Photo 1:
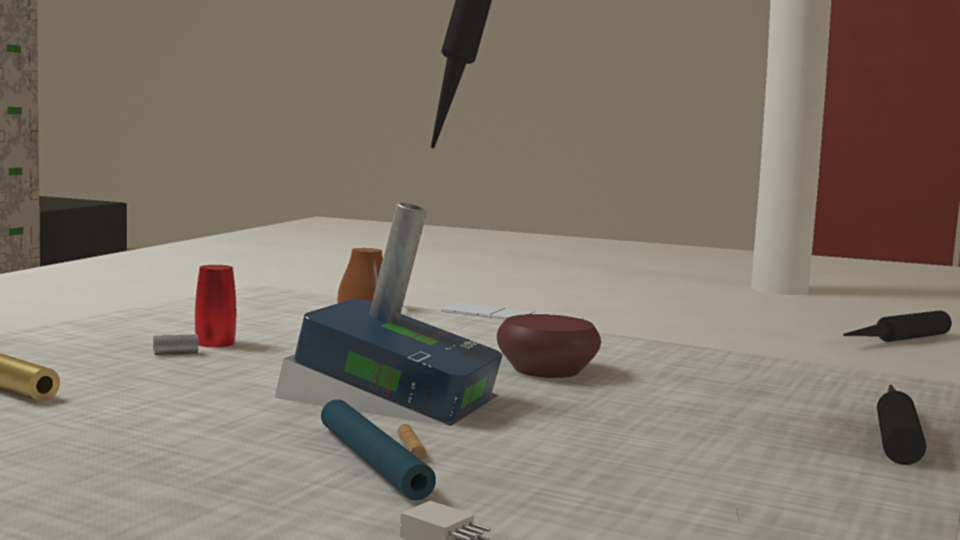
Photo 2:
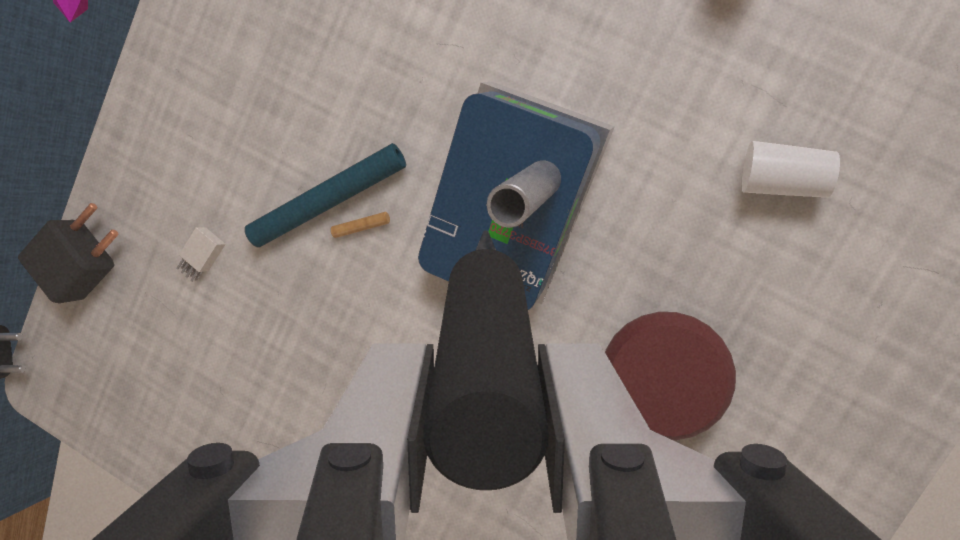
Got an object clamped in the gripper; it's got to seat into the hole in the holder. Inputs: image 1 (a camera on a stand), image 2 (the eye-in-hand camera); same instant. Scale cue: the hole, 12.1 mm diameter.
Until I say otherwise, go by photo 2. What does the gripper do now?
Tilt the object's rear end 17 deg left, pivoting on its leading end. Move the object 1.4 mm left and 2.2 mm up in the image. Then guide it straight in.
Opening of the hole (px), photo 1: (412, 206)
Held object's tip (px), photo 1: (432, 148)
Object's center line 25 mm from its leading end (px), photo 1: (446, 98)
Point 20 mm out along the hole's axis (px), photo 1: (422, 166)
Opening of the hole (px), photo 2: (507, 206)
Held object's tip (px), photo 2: (485, 233)
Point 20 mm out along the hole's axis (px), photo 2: (490, 219)
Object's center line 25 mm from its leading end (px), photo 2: (485, 258)
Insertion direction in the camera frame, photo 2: [0.30, -0.29, 0.91]
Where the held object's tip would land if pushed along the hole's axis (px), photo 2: (511, 212)
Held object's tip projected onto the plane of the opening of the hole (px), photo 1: (417, 207)
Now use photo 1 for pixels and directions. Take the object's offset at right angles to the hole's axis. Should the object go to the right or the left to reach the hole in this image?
The left
